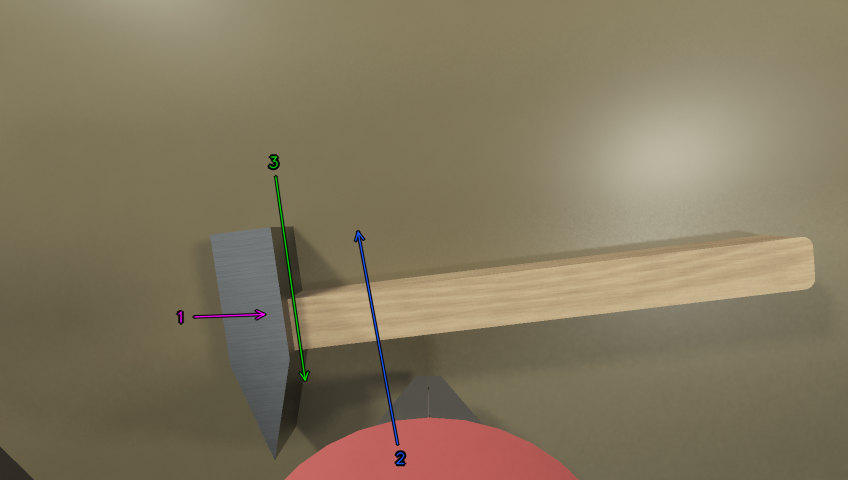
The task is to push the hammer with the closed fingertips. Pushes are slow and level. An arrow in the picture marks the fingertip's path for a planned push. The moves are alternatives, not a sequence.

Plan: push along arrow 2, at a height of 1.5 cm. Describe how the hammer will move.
It slides, and turns counterclockwise by about 50° (seen from above).

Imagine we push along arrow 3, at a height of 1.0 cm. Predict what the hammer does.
It slides, and turns counterclockwise by about 20° (seen from above).
